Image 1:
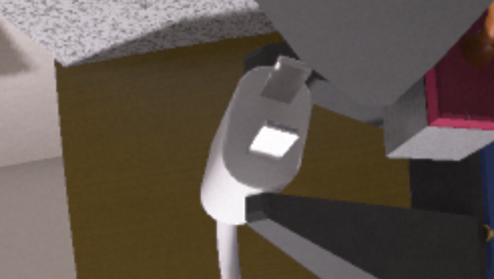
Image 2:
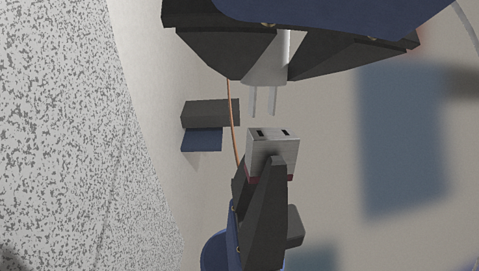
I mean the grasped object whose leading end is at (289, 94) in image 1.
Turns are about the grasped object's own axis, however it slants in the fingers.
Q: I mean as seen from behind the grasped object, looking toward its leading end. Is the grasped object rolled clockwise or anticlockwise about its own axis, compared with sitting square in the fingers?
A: Anticlockwise
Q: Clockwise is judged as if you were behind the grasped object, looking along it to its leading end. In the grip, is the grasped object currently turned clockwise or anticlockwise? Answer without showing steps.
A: Anticlockwise
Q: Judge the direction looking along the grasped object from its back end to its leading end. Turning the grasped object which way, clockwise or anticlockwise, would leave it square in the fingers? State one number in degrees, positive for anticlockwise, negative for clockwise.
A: -13
